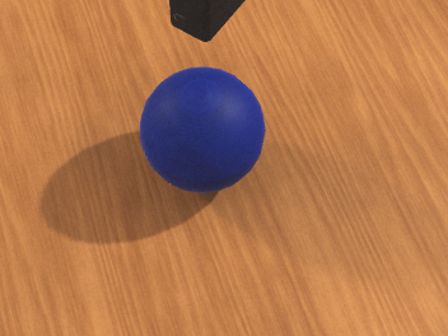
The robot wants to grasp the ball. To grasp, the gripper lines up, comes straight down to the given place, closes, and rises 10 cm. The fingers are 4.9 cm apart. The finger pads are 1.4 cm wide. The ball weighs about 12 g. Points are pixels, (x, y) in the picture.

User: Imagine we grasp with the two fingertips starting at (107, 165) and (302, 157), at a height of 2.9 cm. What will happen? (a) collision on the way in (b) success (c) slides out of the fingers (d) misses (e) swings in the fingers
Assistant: c
